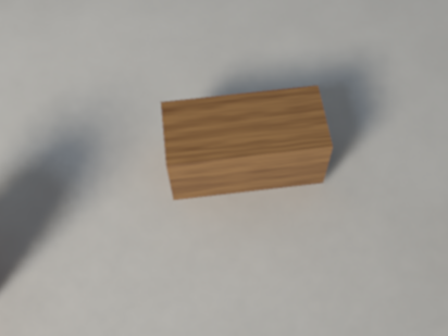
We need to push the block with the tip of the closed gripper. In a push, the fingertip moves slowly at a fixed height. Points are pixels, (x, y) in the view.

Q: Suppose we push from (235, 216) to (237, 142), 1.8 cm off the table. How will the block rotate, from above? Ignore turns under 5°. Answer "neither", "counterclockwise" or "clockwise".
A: clockwise
